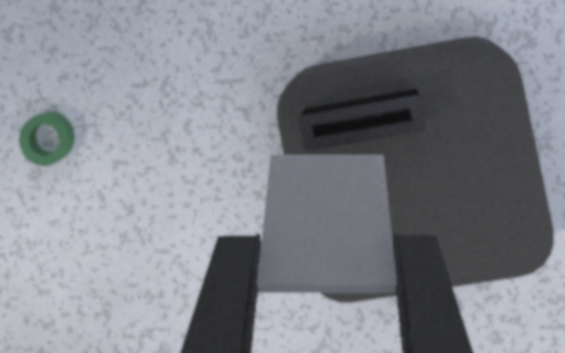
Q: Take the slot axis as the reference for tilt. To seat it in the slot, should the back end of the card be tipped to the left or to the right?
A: left
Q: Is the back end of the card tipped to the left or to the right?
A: right
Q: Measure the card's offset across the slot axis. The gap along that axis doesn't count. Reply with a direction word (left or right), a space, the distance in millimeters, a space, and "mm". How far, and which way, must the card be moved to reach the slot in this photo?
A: right 6.2 mm
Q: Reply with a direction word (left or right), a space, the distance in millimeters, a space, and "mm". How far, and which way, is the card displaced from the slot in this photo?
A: left 6.2 mm
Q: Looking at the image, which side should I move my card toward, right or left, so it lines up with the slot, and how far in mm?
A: Right, 6.2 mm
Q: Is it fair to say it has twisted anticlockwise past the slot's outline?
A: No
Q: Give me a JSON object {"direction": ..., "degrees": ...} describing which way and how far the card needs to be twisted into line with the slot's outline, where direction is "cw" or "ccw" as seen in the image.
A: {"direction": "ccw", "degrees": 12.4}
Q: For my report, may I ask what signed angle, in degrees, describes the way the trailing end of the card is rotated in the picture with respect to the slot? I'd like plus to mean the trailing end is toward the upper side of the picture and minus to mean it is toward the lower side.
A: -26.9°
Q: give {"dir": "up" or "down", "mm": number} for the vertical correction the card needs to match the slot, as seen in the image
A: {"dir": "up", "mm": 1.5}
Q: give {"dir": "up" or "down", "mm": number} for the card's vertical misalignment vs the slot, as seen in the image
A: {"dir": "down", "mm": 1.5}
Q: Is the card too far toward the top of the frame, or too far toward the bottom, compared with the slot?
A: Too far toward the bottom
